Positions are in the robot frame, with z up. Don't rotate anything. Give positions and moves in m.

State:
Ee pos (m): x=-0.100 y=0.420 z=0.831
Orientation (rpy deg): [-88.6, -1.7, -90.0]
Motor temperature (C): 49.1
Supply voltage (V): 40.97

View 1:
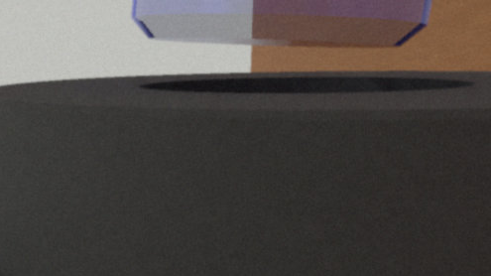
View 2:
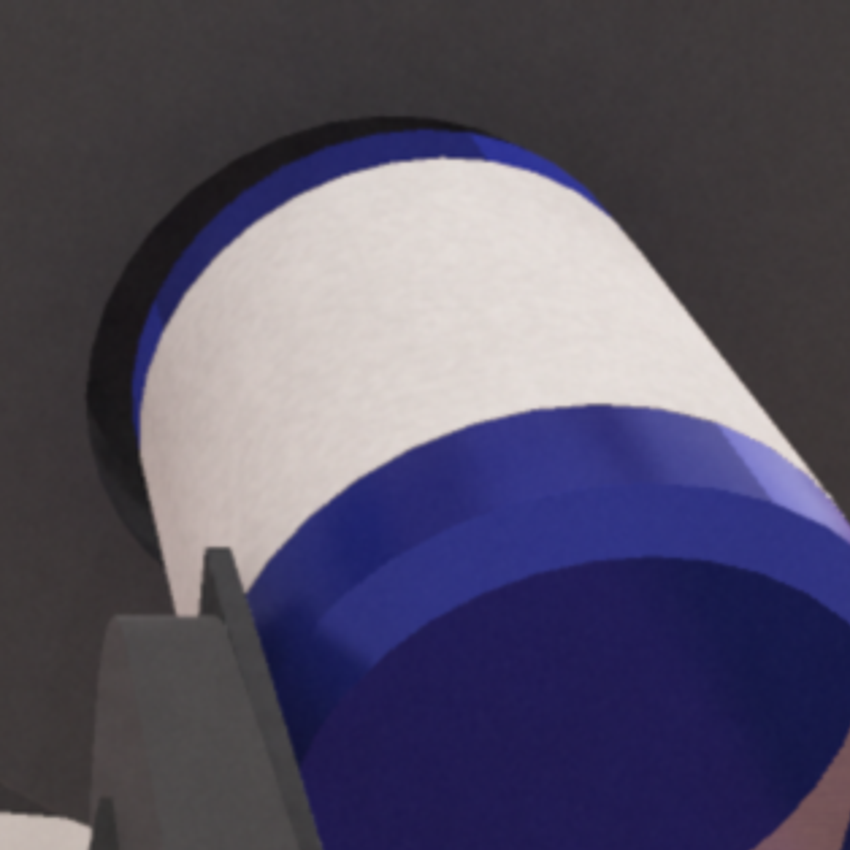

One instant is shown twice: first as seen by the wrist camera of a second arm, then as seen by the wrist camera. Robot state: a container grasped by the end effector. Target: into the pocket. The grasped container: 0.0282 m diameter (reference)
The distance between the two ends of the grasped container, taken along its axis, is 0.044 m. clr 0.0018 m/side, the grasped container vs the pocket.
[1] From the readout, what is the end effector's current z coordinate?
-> 0.831 m
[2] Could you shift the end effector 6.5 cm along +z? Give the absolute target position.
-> x=-0.100 y=0.420 z=0.896
